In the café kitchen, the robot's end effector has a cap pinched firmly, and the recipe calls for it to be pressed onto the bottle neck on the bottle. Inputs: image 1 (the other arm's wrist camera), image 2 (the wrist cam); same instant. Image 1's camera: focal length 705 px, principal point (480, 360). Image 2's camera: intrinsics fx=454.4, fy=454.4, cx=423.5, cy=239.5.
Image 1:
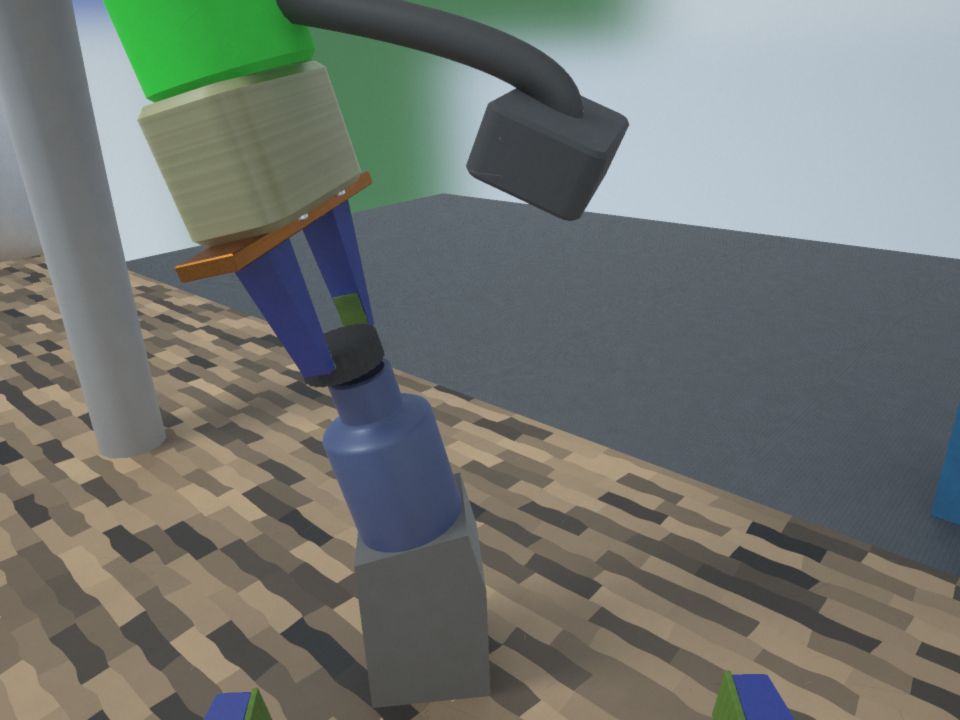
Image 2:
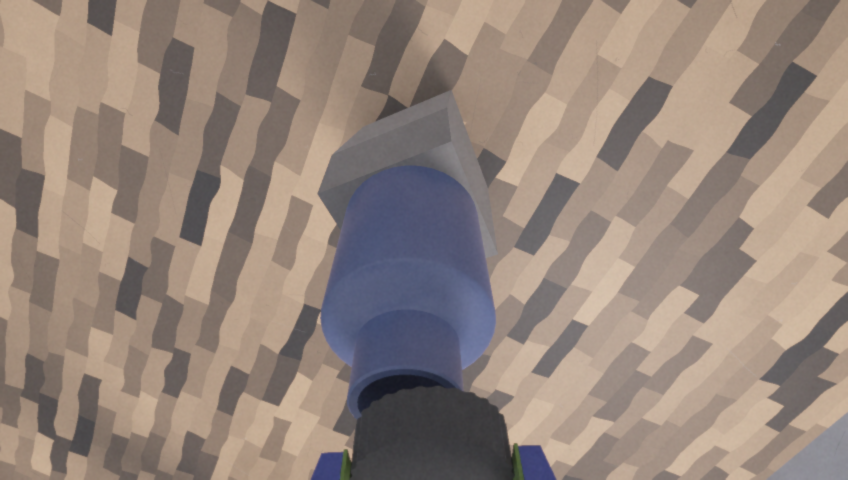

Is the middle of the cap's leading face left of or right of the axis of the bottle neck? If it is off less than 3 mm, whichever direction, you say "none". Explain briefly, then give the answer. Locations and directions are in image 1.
Leading end at (345, 366), bottle neck at (358, 372)
Gap along the axis ≈ 6.4 mm
Pushed straight on, it lands at (349, 379)
Its miss has a component of 10.6 px left
Scale that way ≈ 2.28 px/mm
Offset = 10.6 / 2.28 = 4.6 mm
Answer: Left

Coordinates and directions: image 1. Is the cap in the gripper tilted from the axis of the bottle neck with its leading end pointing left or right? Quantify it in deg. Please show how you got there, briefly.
Leading end at (345, 366)
10 mm back along its center line: (337, 346)
If it were straight, that would be at (337, 346)
The difference has a component of 0.4 px left
At about 2.35 px/mm, that's 0.4 / 2.35 = 0.2 mm
Its tail end leans asin(0.2 / 10) = 1° that way, so its leading end points right
Answer: Right, 1 deg

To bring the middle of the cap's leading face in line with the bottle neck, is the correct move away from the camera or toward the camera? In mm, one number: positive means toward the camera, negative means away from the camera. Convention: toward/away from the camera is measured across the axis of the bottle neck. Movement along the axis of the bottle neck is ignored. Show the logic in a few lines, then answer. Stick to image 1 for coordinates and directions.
Image 1: leading end at (345, 366), bottle neck at (358, 372)
Image 2: leading end at (430, 431), bottle neck at (405, 405)
Let g be the gap along the axis, d the offset away from image 1's camera, and s the offset to the right in image 1
s ≈ -4.7 mm
In image 1 it looks 4.3 mm out along the axis: 0.93 g + 0.36 d = 4.3
In image 2 it looks 6.3 mm across the axis (right is positive): -0.8 d - 0.6 s = 6.3
Solving: g = 6.3 mm, d = -4.4 mm
Answer: -4.4
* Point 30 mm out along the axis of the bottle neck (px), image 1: (336, 311)
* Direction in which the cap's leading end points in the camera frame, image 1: [0.27, 0.88, 0.40]
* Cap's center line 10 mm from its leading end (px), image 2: (431, 473)
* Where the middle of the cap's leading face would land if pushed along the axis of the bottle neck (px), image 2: (430, 408)

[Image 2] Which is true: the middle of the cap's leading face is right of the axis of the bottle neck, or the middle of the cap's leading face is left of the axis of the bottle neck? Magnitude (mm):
Right, 6.3 mm

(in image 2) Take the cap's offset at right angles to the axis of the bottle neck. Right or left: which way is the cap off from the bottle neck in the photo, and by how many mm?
Right, 6.3 mm
